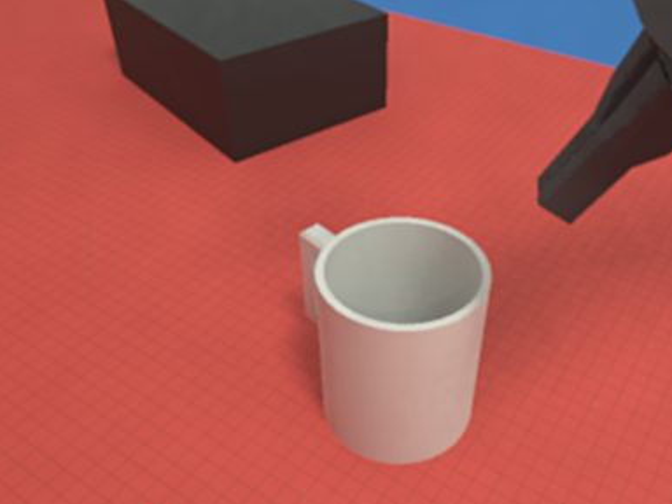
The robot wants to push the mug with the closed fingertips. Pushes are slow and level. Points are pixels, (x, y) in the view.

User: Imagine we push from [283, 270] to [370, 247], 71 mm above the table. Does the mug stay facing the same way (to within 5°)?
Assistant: No.
